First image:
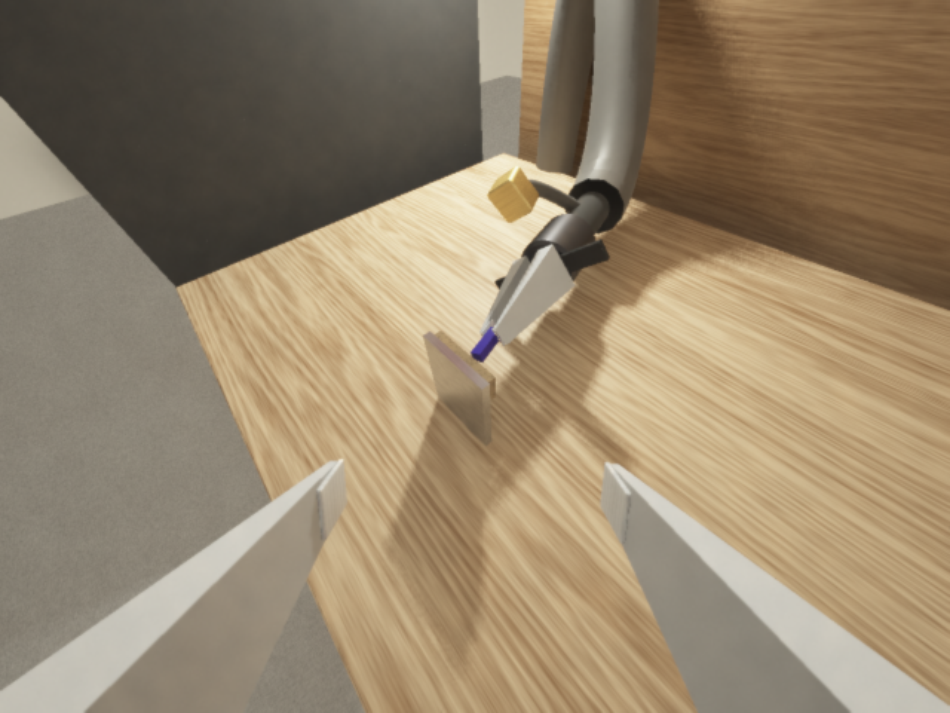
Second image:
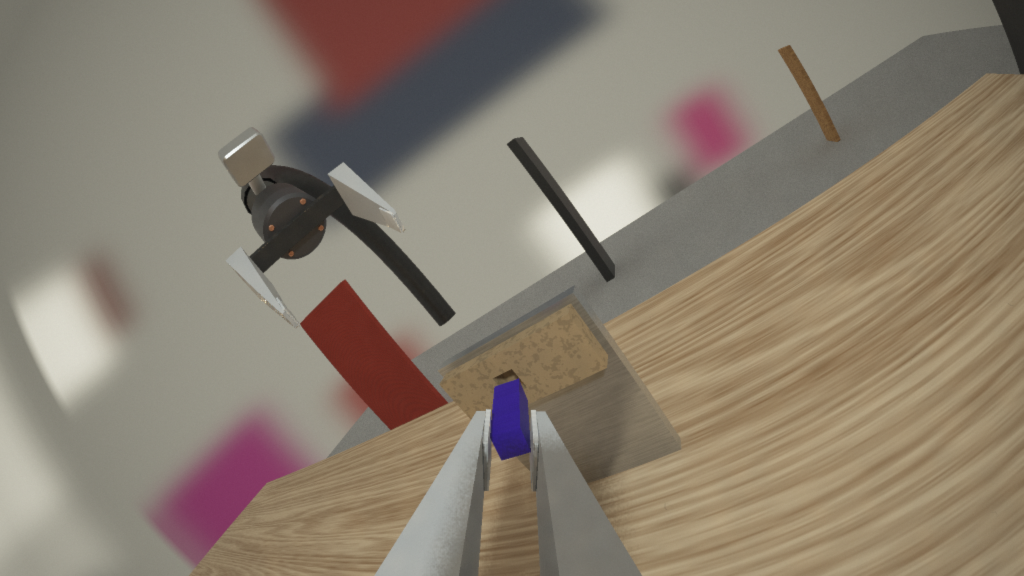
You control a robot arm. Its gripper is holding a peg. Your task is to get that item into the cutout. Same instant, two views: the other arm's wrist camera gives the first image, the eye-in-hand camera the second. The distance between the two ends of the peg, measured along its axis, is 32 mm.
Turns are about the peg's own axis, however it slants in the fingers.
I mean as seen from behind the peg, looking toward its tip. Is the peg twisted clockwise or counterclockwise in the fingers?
Counterclockwise
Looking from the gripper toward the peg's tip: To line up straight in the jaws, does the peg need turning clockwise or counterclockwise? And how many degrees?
21 degrees clockwise
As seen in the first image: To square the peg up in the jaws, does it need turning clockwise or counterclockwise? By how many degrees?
21 degrees counterclockwise
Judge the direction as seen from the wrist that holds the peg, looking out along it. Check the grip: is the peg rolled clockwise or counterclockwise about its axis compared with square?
Counterclockwise
